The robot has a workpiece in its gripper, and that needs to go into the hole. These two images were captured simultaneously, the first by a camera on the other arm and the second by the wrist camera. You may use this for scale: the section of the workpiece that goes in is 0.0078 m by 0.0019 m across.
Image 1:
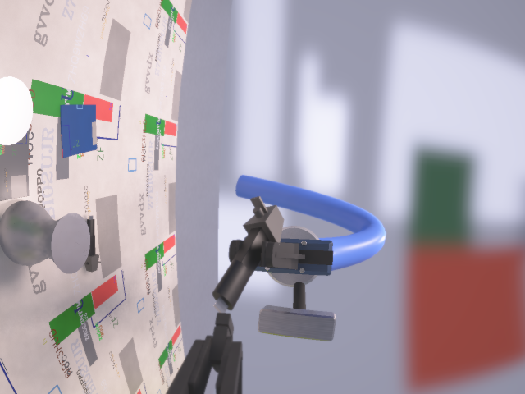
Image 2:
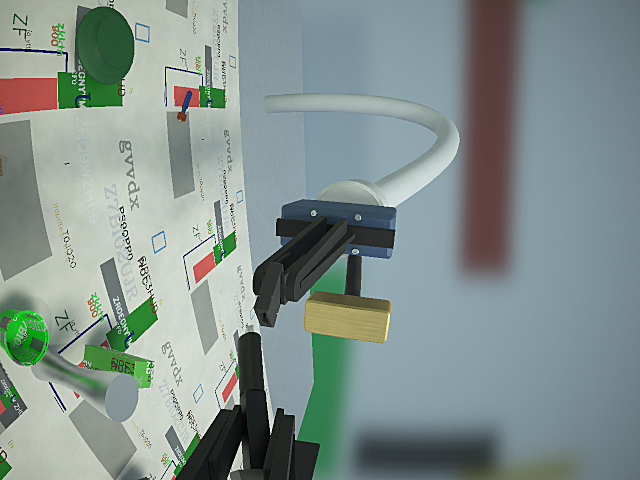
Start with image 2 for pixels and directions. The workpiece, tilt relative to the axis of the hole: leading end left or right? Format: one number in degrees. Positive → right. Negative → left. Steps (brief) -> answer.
Leading end at (248, 328)
50 mm back along its center line: (257, 463)
If it were straight, that would be at (208, 456)
The difference has a component of 48.8 px right
At about 3.15 px/mm, that's 48.8 / 3.15 = 15.5 mm
Its tail end leans asin(15.5 / 50) = 18° that way, so its leading end points left
Answer: -18

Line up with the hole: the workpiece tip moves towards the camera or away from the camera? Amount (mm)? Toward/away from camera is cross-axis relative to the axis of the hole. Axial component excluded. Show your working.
Image 2: leading end at (248, 328), hole at (263, 319)
Image 1: leading end at (217, 309), hole at (225, 319)
Let g be the gap along the axis, d the offset away from image 2's camera, and s the offset to the right in image 2
s ≈ -4.3 mm
In image 2 it looks 5.4 mm out along the axis: 0.89 g + 0.45 d + 0.01 s = 5.4
In image 1 it looks -4.5 mm across the axis (right is positive): -0.54 d + 0.84 s = -4.5
Solving: g = 5.3 mm, d = 1.6 mm
Answer: Towards, 1.6 mm

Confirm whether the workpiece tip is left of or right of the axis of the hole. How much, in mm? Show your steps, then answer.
Leading end at (248, 328), hole at (263, 319)
Gap along the axis ≈ 5.3 mm
Pushed straight in, it lands at (252, 317)
Its miss has a component of 11.2 px left
Scale that way ≈ 2.61 px/mm
Offset = 11.2 / 2.61 = 4.3 mm
Answer: Left, 4.3 mm

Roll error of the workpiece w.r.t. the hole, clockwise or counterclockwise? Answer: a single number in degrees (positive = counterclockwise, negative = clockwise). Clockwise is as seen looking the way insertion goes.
-26

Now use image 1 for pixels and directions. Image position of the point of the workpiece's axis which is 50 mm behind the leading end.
(259, 238)

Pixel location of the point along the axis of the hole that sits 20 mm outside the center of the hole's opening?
(231, 285)

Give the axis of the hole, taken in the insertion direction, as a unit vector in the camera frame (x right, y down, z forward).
[-0.06, 0.56, -0.83]

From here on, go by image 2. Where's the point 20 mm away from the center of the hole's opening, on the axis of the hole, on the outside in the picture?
(249, 366)

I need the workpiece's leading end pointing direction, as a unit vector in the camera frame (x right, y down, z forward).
[-0.15, -0.73, 0.67]

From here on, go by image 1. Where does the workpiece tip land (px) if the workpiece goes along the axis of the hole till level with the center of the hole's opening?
(215, 319)
